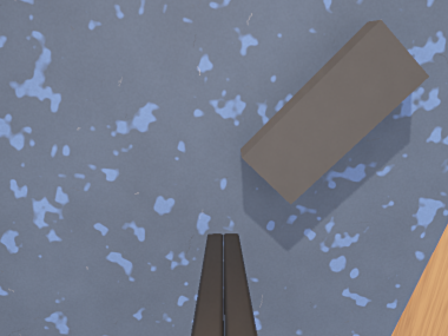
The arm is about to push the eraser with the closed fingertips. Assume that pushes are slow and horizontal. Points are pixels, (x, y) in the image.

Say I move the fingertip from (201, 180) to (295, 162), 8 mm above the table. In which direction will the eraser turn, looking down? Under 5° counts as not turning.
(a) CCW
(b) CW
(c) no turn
a

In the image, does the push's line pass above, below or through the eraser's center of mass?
Below it
